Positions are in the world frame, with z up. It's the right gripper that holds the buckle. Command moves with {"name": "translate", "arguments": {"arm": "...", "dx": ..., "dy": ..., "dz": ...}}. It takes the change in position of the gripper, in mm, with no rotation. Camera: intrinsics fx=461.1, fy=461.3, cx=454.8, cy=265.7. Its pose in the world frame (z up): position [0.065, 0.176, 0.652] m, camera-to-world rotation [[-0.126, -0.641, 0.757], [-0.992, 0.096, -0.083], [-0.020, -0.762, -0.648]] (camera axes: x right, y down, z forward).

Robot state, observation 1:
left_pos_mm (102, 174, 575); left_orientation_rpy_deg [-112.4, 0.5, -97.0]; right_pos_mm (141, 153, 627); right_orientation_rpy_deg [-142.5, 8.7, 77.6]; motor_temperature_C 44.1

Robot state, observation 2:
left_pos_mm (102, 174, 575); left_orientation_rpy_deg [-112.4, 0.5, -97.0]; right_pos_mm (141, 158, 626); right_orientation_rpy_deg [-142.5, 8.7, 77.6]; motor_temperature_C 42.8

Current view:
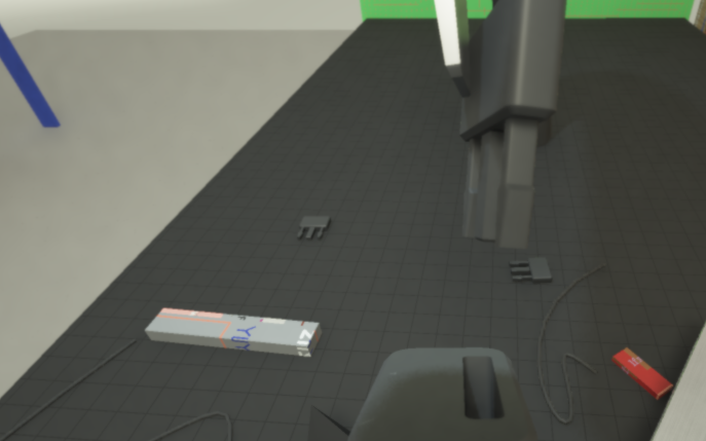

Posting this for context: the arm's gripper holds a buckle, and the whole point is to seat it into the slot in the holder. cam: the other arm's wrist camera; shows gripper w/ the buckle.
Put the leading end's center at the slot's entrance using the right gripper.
{"name": "translate", "arguments": {"arm": "right", "dx": -14, "dy": 4, "dz": -20}}

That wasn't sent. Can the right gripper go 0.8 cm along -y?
{"name": "translate", "arguments": {"arm": "right", "dx": 0, "dy": -8, "dz": 0}}

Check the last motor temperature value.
42.8 C
